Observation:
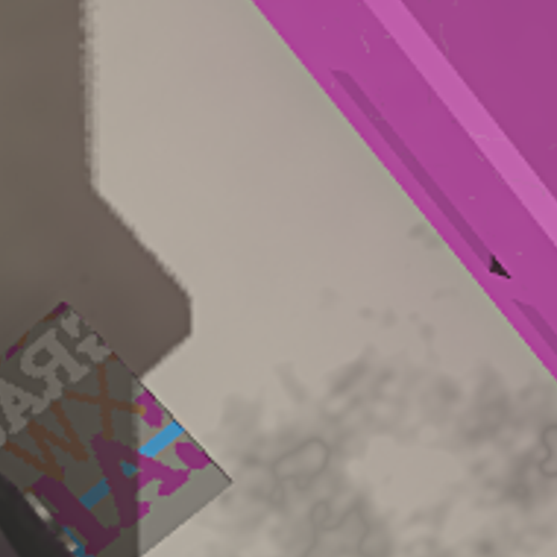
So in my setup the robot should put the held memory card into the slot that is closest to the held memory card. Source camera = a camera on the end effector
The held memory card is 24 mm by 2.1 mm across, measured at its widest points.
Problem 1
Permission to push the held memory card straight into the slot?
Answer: Yes. It's lined up and straight, so push it straight in.
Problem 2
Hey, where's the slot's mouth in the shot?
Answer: (420, 174)
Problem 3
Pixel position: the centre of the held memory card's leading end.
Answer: (149, 391)
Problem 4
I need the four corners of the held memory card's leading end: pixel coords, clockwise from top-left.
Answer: (64, 299), (71, 305), (234, 482), (224, 474)
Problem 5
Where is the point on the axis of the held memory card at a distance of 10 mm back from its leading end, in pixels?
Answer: (66, 461)
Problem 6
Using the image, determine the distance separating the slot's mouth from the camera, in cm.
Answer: 14.1 cm
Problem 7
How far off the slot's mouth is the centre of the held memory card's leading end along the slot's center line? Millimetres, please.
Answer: 30.2 mm
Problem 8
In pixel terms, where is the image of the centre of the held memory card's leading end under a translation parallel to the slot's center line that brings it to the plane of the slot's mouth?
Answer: (418, 174)
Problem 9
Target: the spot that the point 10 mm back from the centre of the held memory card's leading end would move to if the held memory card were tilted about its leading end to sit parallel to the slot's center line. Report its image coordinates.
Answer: (65, 460)
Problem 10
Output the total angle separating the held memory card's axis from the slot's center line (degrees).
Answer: 2 degrees
